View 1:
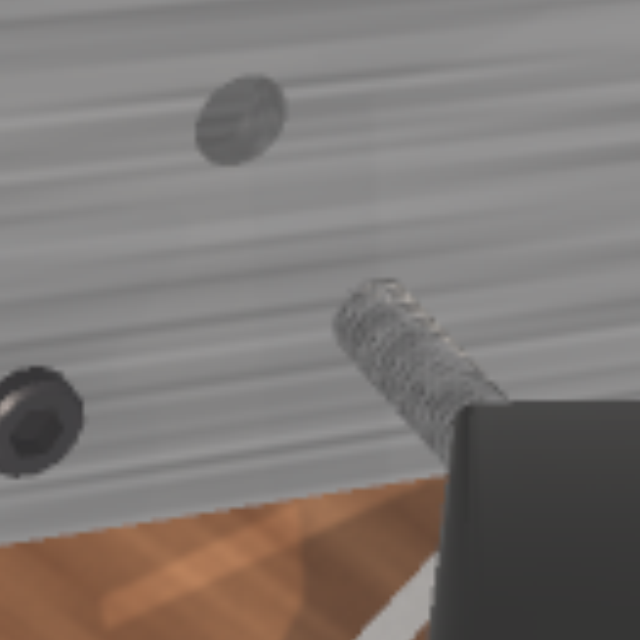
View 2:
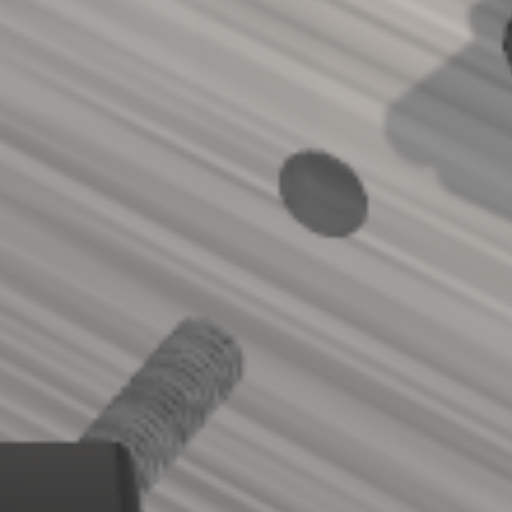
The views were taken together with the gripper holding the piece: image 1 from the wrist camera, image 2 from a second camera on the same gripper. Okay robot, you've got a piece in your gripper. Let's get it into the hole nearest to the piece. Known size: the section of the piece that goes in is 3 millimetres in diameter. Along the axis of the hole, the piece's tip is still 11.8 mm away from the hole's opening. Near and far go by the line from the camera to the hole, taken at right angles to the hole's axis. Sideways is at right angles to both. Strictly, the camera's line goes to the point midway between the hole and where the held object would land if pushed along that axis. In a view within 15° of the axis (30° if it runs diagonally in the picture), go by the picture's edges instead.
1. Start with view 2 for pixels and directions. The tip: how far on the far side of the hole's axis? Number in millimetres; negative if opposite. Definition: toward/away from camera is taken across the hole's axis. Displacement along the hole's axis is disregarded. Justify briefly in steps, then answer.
View 2: tip at (208,353), hole at (322,194)
View 1: tip at (369,314), hole at (241,121)
Let g be the gap along the axis, d the offset away from view 2's camera, and s the offset to the right in view 2
s ≈ 0.7 mm
In view 2 it looks 6.8 mm out along the axis: 0.65 g + 0.76 d = 6.8
In view 1 it looks 7.7 mm out along the axis: 0.66 g - 0.33 d - 0.68 s = 7.7
Solving: g = 11.8 mm, d = -1.2 mm
Answer: -1.2
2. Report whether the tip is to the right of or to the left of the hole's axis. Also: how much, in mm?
Right, 0.7 mm
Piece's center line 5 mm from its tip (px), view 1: (441,393)
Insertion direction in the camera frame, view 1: [-0.47, -0.36, 0.80]
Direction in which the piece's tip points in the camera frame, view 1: [-0.46, -0.35, 0.81]
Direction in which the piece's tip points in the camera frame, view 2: [0.53, -0.38, 0.76]
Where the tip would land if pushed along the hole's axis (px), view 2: (350,190)
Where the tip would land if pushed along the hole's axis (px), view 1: (213,142)
